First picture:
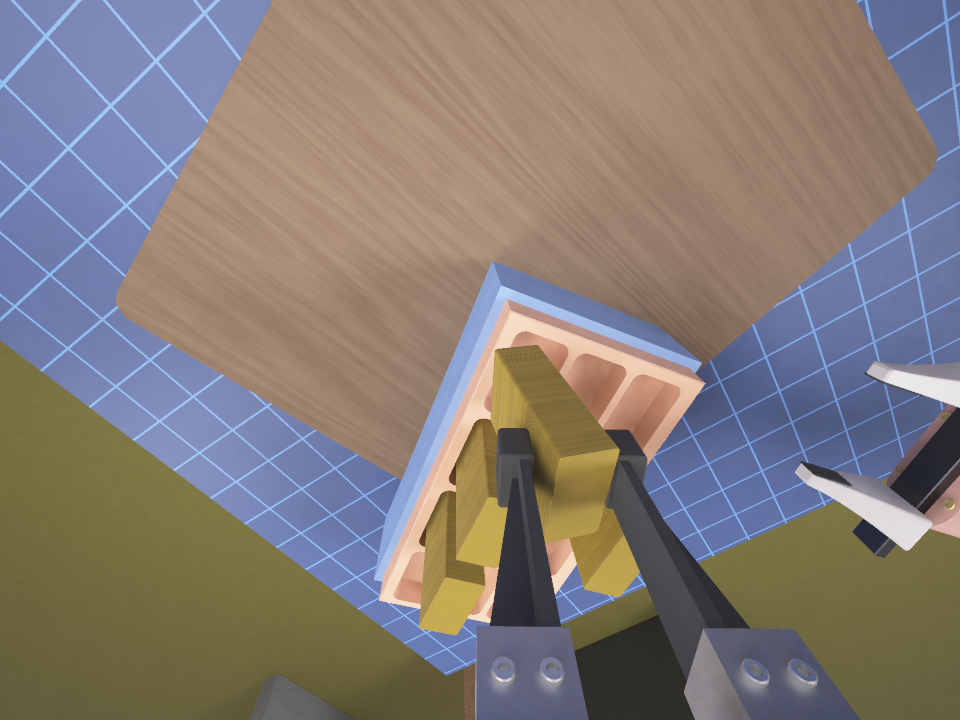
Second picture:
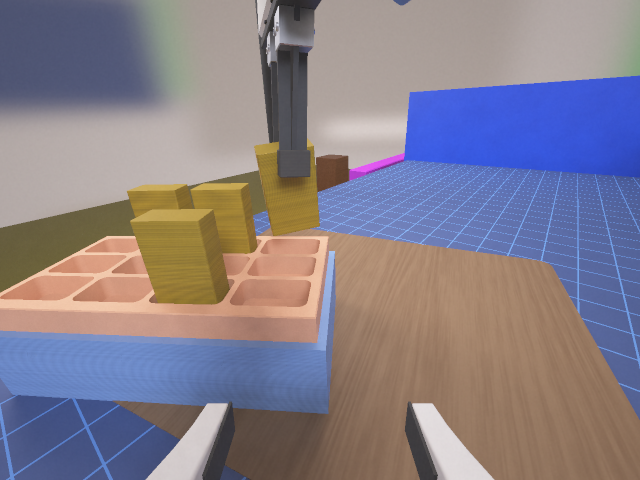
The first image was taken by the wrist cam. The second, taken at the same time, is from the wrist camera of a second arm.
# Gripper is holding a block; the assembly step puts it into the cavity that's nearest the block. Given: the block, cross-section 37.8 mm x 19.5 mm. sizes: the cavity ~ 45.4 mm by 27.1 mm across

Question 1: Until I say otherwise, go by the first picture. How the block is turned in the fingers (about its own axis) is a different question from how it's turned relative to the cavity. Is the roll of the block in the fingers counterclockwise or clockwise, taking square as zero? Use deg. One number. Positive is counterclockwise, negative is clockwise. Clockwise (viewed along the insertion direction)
-1
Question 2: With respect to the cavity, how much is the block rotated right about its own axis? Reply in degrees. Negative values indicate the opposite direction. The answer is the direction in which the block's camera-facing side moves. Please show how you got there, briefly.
Across its tip, its midline runs from [492, 387] to [534, 381]
Matched to the cavity, that would run from [494, 380] to [532, 388]
So it's rolled about 21° left
Final answer: -21
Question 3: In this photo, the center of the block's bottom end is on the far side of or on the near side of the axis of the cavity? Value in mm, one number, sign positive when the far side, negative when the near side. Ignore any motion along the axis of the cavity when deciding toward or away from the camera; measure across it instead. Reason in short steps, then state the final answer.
The first picture: tip at [513, 384], cavity at [525, 379]
The second picture: tip at [294, 225], cavity at [291, 246]
Let g be the gap along the axis, d the offset away from the first picture's camera, and s the offset to the right in the first picture
s ≈ -5.6 mm
In the first picture it looks 0.7 mm out along the axis: 0.5 g + 0.87 d + 0.02 s = 0.7
In the second picture it looks 16.8 mm out along the axis: 0.9 g - 0.19 d - 0.39 s = 16.8
Solving: g = 14.7 mm, d = -7.5 mm
Final answer: -7.5
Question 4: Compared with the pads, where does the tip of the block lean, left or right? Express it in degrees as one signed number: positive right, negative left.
-15
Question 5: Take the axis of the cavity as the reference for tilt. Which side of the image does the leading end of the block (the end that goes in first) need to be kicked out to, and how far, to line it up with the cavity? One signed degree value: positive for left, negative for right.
-10°
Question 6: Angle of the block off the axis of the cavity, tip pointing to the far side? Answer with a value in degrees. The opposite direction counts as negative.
-8
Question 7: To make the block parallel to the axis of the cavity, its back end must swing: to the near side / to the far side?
near side
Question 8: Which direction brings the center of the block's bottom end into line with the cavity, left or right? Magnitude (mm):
right, 5.6 mm
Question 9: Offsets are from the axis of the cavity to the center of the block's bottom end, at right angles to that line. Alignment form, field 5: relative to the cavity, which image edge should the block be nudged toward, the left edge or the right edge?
Right edge
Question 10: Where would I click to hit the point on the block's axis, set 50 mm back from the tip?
[561, 465]
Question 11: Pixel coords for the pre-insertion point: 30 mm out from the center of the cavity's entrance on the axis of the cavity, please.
[536, 414]
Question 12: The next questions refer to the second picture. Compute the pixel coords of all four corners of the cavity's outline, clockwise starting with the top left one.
[267, 239], [320, 239], [317, 254], [258, 253]
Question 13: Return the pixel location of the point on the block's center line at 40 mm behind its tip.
[288, 179]
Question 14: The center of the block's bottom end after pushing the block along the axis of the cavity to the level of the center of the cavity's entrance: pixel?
[295, 241]
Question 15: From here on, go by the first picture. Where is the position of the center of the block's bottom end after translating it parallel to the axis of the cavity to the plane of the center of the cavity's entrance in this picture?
[509, 369]
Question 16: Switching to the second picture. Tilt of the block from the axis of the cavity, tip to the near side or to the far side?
far side
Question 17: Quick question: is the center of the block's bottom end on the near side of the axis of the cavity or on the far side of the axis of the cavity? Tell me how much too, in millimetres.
far side, 8.3 mm
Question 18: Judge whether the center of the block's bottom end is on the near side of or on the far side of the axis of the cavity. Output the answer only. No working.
far side
